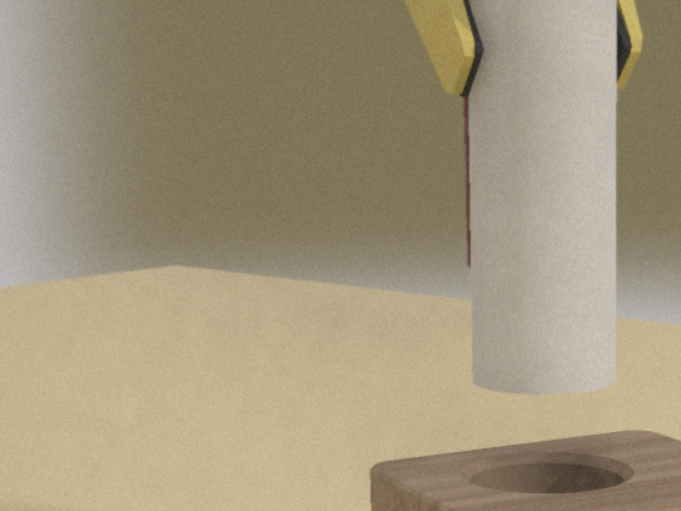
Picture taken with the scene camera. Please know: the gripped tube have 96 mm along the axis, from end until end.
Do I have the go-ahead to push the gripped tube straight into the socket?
Yes. It's lined up and straight, so slide it straight in.
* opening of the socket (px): [546, 471]
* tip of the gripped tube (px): [543, 380]
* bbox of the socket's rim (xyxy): [469, 454, 623, 490]
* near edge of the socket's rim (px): [546, 491]
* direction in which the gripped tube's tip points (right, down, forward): [0.02, 0.98, 0.18]
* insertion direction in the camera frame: [0.03, 0.98, 0.18]
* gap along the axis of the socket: 15.5 mm
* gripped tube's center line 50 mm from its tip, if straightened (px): [541, 72]
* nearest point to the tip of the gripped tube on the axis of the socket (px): [545, 380]
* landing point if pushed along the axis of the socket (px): [544, 472]
